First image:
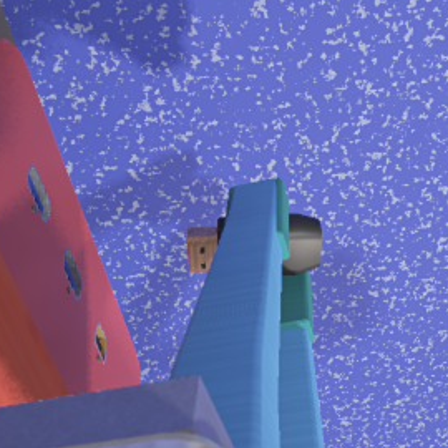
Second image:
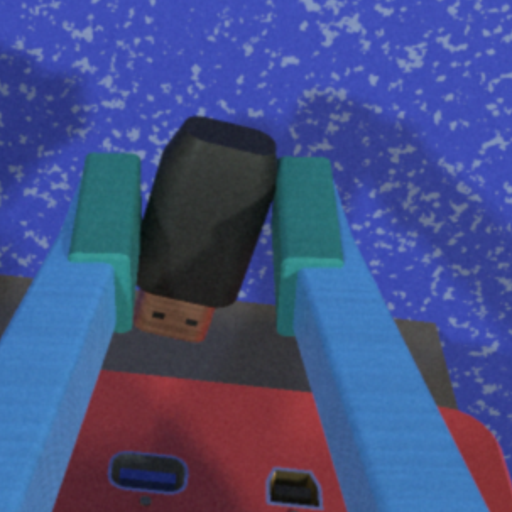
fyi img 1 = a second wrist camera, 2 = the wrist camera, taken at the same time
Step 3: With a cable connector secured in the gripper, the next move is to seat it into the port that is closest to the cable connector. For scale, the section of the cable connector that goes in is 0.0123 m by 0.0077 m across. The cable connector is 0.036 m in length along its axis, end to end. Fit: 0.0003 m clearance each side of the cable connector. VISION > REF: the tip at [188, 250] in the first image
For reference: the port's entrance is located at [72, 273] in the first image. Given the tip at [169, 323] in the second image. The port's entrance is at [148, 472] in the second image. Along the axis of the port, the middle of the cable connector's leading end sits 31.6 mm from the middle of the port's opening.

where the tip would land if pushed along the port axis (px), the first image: [73, 272]
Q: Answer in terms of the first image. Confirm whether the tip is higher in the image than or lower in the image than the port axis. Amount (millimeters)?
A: 0 mm
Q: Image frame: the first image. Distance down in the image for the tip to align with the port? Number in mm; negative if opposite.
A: 0
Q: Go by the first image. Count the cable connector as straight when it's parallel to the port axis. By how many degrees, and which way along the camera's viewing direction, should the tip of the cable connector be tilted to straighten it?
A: 4.7° away from the camera
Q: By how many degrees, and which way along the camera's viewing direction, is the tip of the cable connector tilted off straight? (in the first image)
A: 4.7° toward the camera
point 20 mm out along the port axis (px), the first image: [145, 259]
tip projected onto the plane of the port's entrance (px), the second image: [150, 467]
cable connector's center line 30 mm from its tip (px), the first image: [297, 244]
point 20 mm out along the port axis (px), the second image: [159, 383]
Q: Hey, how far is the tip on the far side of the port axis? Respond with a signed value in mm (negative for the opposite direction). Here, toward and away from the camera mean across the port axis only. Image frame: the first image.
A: 1
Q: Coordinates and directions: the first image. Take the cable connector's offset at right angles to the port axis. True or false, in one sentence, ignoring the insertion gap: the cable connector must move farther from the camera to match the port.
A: False, it must not move farther from the camera.
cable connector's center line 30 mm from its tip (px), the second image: [219, 169]
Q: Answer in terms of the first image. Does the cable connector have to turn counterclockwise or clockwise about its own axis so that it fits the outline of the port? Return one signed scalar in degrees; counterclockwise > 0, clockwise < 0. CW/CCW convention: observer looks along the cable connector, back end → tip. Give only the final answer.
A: -1.8
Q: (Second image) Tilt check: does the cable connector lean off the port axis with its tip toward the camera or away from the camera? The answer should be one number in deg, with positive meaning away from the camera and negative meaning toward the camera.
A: 0.4
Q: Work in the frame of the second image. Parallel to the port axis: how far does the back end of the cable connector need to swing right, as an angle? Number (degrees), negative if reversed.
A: -8.8
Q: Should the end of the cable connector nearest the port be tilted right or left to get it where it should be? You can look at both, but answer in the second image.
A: right
